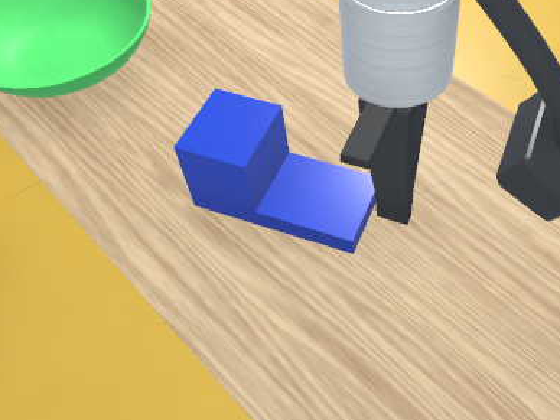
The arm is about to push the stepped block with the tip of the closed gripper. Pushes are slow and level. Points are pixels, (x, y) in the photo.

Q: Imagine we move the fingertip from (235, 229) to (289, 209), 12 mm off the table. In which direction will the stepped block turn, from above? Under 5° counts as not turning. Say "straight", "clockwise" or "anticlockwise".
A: anticlockwise
